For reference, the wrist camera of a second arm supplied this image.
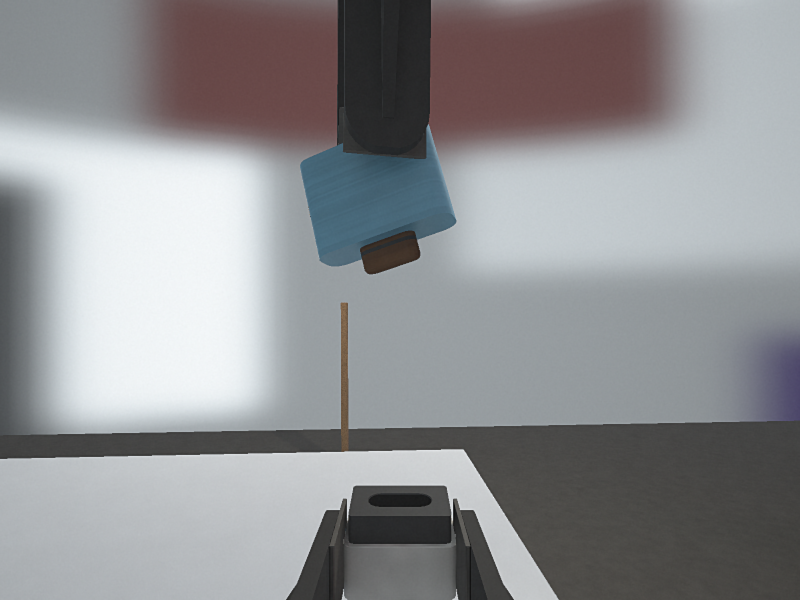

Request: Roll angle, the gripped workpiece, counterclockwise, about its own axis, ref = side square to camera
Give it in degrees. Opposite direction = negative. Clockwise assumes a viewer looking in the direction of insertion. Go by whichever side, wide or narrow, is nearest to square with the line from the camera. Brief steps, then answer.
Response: Across its tip, its midline runs from (367, 273) to (419, 256)
Square to the camera, that would run from (365, 271) to (420, 258)
So it's rolled about 16° clockwise
Answer: -16

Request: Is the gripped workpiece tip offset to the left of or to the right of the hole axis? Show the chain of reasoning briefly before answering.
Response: Tip at (393, 264), hole at (400, 499)
Gap along the axis ≈ 67.7 mm
Pushed straight in, it lands at (393, 499)
Its miss has a component of 6.5 px left
Scale that way ≈ 3.46 px/mm
Offset = 6.5 / 3.46 = 1.9 mm
Answer: Left

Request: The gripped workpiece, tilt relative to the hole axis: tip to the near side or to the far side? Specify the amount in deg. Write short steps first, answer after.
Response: If it were straight, the gripped workpiece would be seen about 87° from end-on
It's seen about 108° from end-on
Its back end leans 108 - 87 = 21° to the far side, so its tip points to the near side
Answer: Near side, 21 degrees

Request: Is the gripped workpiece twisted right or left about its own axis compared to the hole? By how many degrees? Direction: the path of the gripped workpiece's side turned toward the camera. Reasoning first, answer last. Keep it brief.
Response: Across its tip, its midline runs from (367, 273) to (419, 256)
Matched to the hole, that would run from (365, 271) to (420, 258)
So it's rolled about 17° left
Answer: Left, 17 degrees

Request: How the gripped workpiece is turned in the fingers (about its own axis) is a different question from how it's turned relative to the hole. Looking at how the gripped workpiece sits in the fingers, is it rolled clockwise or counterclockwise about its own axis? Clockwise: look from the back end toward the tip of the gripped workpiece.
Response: Clockwise

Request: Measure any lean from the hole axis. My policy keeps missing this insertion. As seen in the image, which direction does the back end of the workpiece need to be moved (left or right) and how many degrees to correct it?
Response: Right, 13 degrees

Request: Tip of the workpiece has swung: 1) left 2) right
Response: 2
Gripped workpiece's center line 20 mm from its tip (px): (376, 199)
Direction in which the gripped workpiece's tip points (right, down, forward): [0.23, 0.94, -0.24]
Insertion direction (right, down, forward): [0.00, 0.99, 0.12]
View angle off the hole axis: 62 degrees
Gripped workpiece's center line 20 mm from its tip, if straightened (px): (393, 190)
